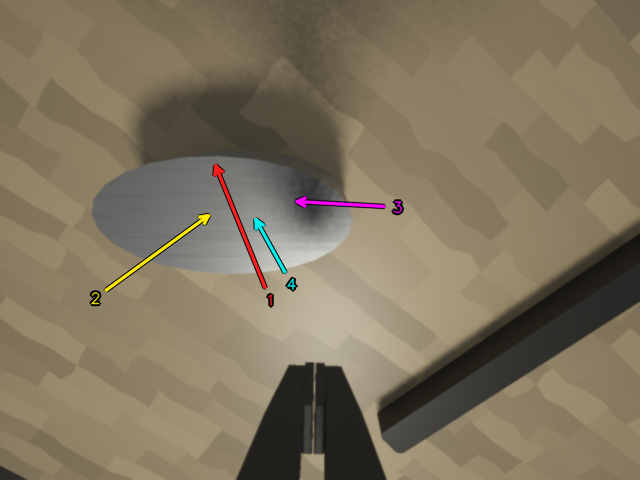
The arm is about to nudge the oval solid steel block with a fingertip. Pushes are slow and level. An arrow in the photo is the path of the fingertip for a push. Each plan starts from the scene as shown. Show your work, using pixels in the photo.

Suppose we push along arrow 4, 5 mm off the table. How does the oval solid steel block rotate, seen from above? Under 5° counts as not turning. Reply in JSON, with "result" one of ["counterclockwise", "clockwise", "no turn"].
Center of mass: [236, 205]
Path: [284, 271] to [255, 219]
The line of the push goes through the center of mass.
That leaves almost no lever to turn it.
Answer: {"result": "no turn"}

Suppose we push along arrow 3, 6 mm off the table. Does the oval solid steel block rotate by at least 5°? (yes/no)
Center of mass: [236, 205]
Path: [383, 206] to [297, 201]
The line of the push goes through the center of mass.
That leaves almost no lever to turn it.
Answer: no
